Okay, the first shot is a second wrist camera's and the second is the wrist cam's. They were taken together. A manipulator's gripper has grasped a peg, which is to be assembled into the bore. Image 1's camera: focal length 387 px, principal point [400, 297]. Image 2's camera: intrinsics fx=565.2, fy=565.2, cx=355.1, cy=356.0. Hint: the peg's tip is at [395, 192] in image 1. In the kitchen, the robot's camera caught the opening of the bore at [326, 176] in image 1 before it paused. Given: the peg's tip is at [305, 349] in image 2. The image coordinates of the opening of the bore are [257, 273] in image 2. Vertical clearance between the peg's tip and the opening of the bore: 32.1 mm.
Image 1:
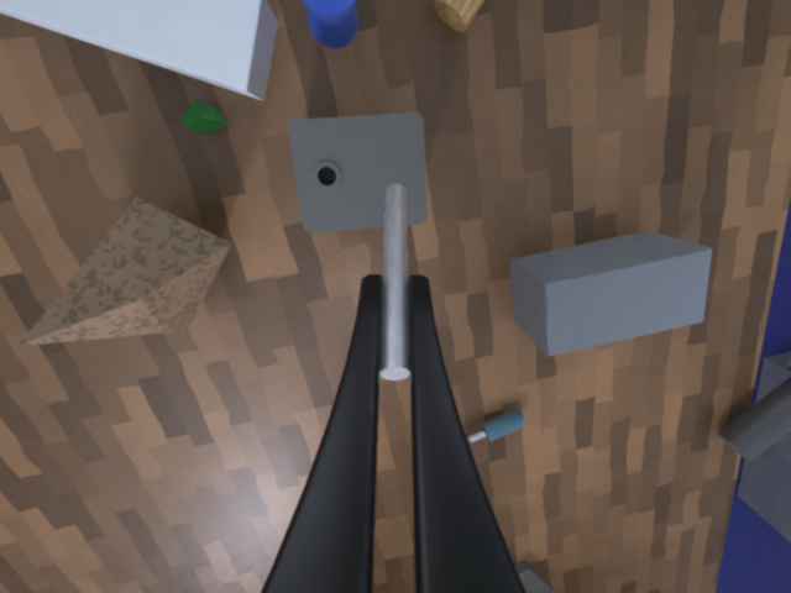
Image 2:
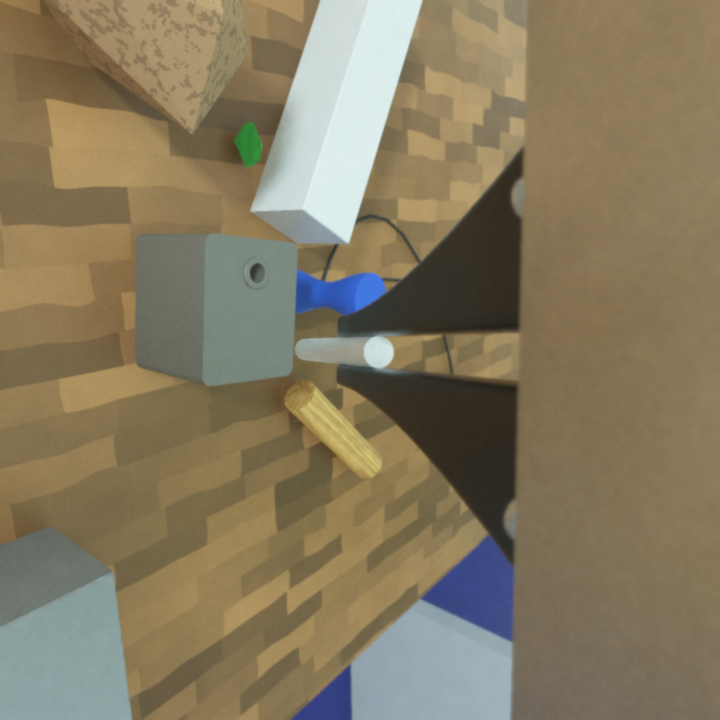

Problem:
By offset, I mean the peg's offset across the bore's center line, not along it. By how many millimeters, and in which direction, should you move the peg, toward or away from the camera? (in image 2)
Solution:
3.0 mm away from the camera

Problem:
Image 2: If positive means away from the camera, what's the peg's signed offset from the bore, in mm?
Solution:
-3.0 mm

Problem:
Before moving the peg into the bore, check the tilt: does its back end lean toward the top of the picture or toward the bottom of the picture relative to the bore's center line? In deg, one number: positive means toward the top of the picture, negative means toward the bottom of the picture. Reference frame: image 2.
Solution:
5

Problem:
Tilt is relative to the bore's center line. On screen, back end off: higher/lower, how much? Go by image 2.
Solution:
Higher, 5°

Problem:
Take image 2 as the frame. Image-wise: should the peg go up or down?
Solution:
Up

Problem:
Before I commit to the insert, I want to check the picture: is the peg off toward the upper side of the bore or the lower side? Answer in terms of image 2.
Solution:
It's off toward the lower side in the picture.

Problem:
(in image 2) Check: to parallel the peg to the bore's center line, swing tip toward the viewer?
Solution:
yes

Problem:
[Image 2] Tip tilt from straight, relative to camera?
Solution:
32° away from the camera.
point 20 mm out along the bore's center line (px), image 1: [323, 179]
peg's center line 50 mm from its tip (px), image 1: [395, 308]
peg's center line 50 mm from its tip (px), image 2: [351, 351]
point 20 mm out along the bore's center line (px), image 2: [294, 275]
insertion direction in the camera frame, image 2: [-0.77, -0.13, 0.62]
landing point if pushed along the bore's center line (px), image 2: [244, 338]
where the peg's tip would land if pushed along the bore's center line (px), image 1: [387, 185]
